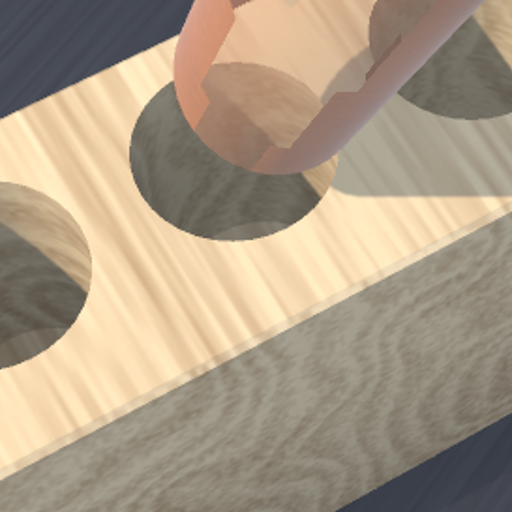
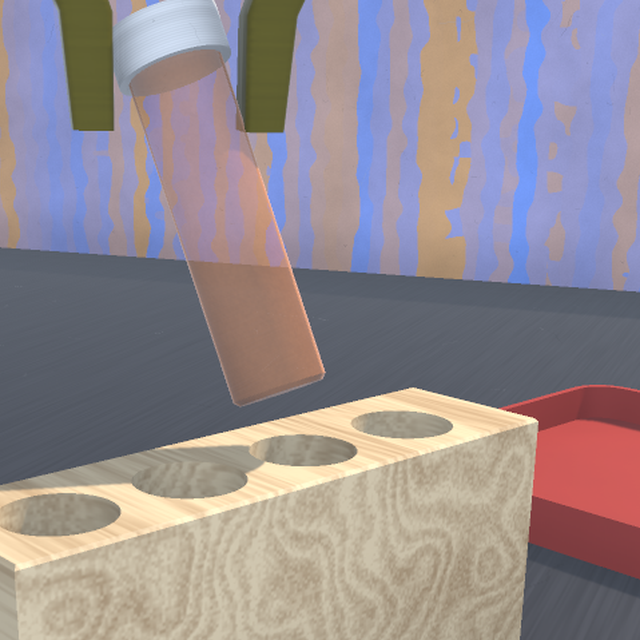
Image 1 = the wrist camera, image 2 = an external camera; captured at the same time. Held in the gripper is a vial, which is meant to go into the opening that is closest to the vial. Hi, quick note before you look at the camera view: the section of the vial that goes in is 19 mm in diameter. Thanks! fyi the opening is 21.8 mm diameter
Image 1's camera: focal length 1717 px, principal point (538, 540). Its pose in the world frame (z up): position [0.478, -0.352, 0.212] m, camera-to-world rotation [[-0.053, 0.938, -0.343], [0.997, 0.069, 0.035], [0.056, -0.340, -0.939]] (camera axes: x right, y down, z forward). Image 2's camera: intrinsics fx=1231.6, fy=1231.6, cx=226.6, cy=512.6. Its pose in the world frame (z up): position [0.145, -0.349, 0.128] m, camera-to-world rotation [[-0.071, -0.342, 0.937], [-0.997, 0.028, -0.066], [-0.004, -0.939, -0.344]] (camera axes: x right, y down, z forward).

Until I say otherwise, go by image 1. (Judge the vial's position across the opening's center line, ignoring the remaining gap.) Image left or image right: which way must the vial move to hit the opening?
Image left
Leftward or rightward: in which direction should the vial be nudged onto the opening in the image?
Leftward
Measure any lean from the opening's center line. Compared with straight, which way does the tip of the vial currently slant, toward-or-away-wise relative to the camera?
Away from the camera
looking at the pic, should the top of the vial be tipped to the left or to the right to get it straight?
left
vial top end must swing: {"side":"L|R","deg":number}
{"side":"L","deg":12}
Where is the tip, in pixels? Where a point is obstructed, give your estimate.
(269, 80)
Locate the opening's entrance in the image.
(234, 149)
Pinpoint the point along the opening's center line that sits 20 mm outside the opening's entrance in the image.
(211, 31)
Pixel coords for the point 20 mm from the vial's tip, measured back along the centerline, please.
(310, 20)
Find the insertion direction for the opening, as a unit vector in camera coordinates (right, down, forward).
[-0.06, 0.34, 0.94]
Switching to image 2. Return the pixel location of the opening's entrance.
(303, 449)
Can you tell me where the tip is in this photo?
(280, 393)
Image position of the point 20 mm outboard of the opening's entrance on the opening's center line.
(304, 351)
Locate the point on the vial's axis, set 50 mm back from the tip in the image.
(200, 147)
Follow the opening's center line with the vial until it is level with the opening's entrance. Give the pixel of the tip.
(280, 451)
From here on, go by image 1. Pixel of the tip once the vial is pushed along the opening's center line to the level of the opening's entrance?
(280, 148)
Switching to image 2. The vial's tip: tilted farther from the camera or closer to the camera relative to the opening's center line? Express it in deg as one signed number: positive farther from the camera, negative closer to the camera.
-16
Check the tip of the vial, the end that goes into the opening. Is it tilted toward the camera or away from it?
Toward the camera
